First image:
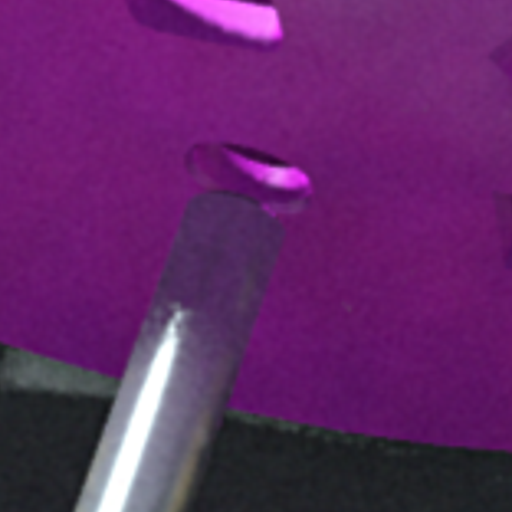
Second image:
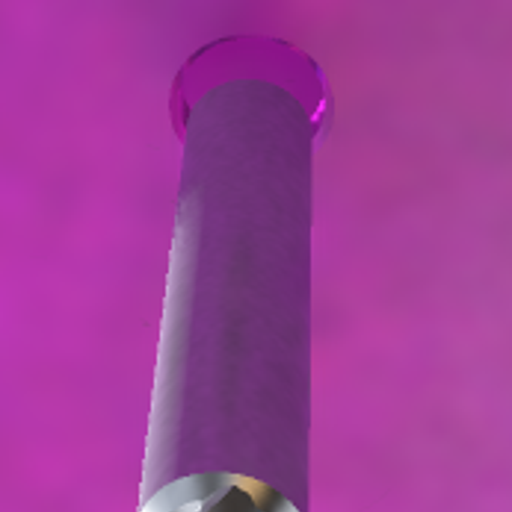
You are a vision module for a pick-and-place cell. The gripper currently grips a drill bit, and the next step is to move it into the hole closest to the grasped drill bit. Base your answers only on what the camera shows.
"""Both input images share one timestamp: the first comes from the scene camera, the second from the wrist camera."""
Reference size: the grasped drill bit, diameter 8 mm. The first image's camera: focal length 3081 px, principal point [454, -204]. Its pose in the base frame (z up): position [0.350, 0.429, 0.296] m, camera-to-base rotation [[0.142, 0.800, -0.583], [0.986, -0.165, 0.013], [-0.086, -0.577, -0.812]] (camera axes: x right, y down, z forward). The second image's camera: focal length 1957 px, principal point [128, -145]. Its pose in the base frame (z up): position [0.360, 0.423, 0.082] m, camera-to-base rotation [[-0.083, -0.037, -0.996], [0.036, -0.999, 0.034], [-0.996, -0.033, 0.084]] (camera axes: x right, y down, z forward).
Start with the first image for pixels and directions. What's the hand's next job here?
It's lined up and straight, so push it straight in.
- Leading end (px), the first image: [239, 210]
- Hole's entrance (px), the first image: [249, 178]
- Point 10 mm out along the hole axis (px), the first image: [210, 291]
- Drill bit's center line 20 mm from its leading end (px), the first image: [156, 445]
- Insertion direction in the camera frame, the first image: [0.27, -0.80, 0.54]
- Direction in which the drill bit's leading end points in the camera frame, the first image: [0.27, -0.80, 0.54]
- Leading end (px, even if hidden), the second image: [249, 128]
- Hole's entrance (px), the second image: [251, 107]
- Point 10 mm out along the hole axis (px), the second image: [246, 186]
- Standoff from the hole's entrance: 2.9 mm
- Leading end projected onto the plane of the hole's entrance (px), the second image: [250, 106]
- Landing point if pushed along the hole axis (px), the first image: [250, 178]
